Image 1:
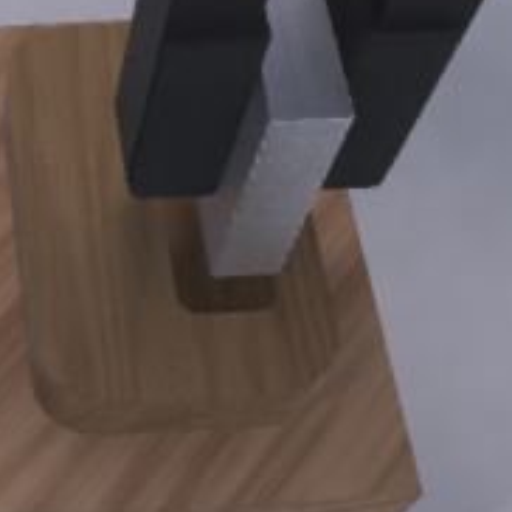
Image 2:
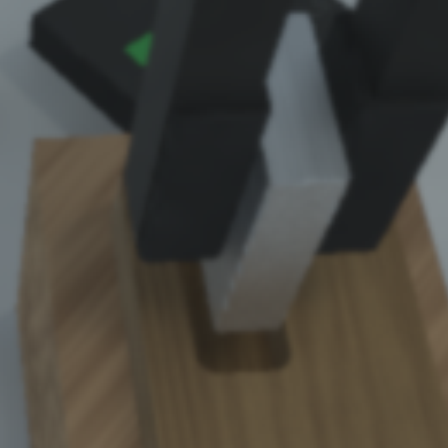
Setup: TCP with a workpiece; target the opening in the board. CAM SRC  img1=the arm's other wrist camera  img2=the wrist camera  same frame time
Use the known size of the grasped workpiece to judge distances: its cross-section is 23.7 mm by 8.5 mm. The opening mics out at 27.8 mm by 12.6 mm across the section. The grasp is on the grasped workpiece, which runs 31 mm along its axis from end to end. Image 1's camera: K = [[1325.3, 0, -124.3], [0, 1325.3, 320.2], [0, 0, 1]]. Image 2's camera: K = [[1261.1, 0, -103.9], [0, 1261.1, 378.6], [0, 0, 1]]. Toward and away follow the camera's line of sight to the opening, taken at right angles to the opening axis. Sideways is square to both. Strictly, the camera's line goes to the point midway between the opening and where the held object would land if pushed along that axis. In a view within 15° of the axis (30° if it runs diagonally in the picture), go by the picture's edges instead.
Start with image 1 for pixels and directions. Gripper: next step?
It's lined up and straight, so guide it straight in.
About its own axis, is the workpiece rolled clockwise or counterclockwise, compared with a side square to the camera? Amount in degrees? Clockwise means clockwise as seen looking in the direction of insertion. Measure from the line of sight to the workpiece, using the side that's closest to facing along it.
26 deg counterclockwise
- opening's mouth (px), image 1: (212,218)
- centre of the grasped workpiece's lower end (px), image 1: (229,193)
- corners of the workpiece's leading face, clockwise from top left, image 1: (181,118), (247,114), (281,274), (210,277)
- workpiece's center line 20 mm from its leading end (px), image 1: (266,94)
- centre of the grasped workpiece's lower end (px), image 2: (232,253)
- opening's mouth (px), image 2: (229,282)
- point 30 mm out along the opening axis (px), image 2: (282,142)
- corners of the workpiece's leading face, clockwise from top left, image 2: (186,181), (249,178), (281,329), (214,332)
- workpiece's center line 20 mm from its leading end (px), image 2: (267,158)
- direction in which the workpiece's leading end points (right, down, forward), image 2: [0.03, 0.47, 0.88]
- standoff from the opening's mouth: 6.5 mm
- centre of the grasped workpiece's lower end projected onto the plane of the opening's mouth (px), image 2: (223,279)
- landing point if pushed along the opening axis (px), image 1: (219,221)
